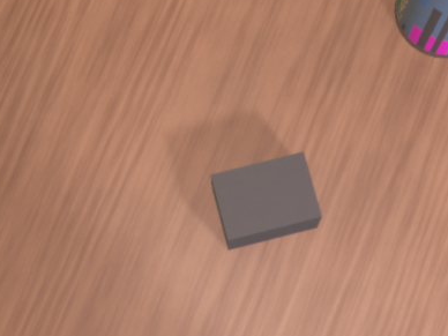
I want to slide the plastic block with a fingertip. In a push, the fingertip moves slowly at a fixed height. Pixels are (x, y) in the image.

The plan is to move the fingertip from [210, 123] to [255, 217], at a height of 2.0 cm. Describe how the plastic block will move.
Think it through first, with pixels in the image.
In the image, it goes mostly down.
The center of mass is at [265, 201].
The push's line passes left of the center of mass.
Pushing down, left of the center of mass, turns it counterclockwise.
Answer: It slides, and turns counterclockwise by about 60° (seen from above).
